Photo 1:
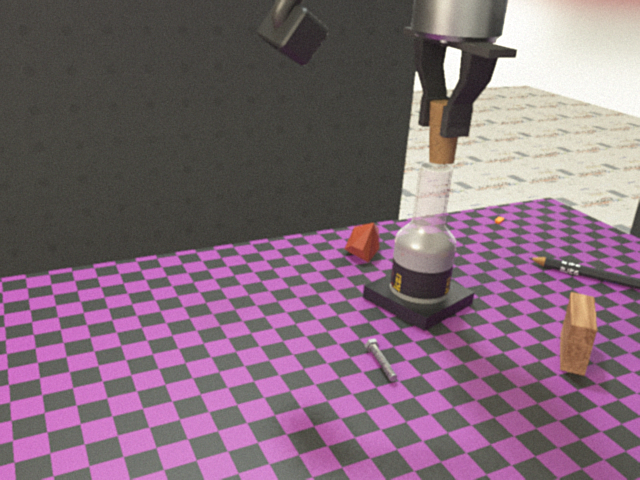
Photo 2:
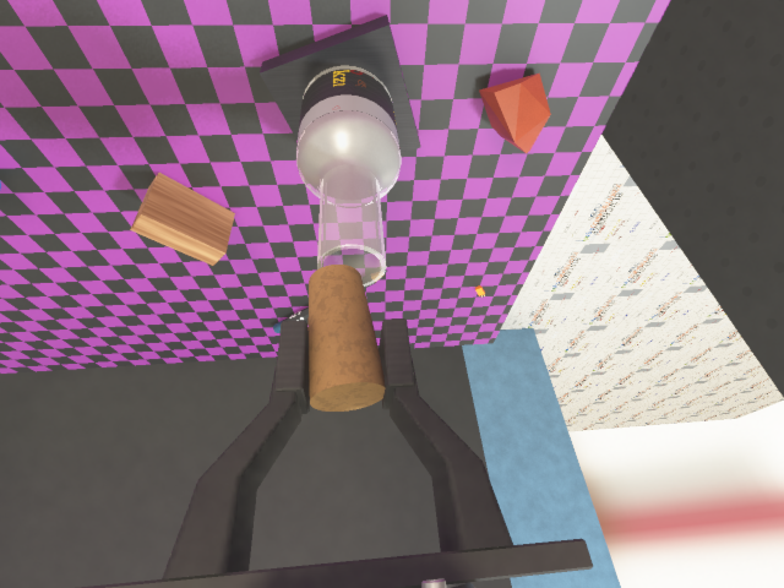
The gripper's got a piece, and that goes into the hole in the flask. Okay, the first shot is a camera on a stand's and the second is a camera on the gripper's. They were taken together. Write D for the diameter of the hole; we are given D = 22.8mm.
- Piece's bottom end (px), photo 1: (441, 161)
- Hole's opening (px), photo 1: (436, 166)
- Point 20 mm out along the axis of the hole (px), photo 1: (439, 142)
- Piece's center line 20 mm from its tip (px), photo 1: (443, 136)
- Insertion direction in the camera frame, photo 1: [-0.05, 0.91, 0.42]
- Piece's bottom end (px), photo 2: (335, 281)
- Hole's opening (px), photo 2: (352, 268)
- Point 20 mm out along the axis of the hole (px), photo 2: (353, 311)
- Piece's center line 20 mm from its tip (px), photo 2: (340, 326)
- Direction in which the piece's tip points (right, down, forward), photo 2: [-0.18, -0.81, 0.56]
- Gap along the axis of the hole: 5.9 mm
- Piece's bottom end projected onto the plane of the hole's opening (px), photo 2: (335, 268)
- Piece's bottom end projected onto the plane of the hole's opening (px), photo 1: (440, 169)
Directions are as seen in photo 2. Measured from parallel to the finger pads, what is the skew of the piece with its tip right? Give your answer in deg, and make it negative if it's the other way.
-6
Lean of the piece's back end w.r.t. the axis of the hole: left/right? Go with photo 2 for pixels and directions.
Right
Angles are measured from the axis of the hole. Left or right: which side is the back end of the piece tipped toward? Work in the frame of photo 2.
Right
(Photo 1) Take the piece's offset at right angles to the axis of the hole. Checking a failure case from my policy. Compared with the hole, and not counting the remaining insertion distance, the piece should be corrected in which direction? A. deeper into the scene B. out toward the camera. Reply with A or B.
A
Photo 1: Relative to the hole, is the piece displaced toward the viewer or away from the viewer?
Toward the viewer
